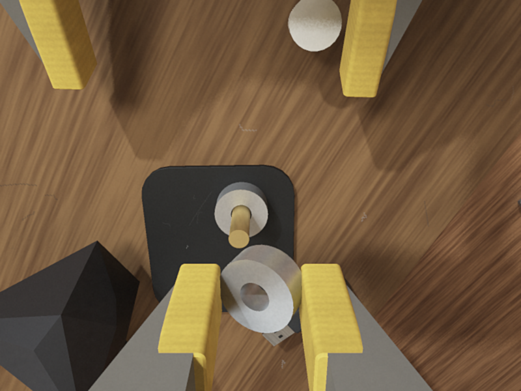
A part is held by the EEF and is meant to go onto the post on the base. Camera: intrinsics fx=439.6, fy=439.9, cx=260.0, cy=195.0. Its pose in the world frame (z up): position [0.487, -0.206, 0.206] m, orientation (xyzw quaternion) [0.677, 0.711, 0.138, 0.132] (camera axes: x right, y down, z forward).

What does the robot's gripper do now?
Tilt the part's rear end 26° right, pivoting on its leading end. Shift the part 9 mm left and 7 mm to the far side. Then guide it straight on.
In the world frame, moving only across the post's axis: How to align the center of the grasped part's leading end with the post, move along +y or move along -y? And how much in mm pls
9 mm -y
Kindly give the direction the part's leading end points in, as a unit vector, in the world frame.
[-0.02, 0.43, -0.90]
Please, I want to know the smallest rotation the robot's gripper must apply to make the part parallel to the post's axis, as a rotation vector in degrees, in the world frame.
[-26, -1, 0]
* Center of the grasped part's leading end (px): (268, 279)
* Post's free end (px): (238, 239)
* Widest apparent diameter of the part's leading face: 79 px
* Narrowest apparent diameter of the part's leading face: 60 px
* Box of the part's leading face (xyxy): [234, 244, 305, 313]
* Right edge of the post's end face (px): (249, 239)
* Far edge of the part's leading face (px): (267, 311)
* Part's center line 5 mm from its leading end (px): (260, 290)
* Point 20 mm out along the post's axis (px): (235, 271)
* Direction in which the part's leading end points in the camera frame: [0.43, -0.34, 0.84]
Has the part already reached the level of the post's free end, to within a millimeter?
No
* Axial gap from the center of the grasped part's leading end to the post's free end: 34 mm
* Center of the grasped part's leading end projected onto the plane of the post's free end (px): (267, 221)
